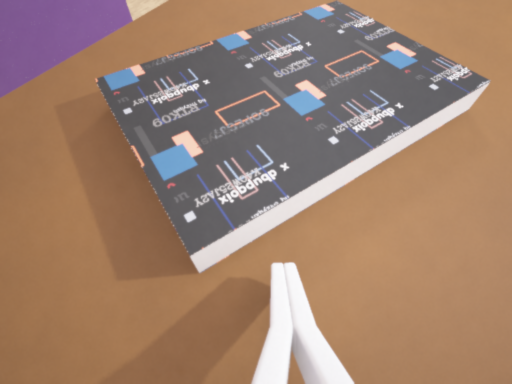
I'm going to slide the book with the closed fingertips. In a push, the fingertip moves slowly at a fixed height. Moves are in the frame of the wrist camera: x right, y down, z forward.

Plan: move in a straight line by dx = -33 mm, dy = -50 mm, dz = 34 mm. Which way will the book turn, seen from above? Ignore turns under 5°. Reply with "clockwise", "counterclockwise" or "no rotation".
clockwise
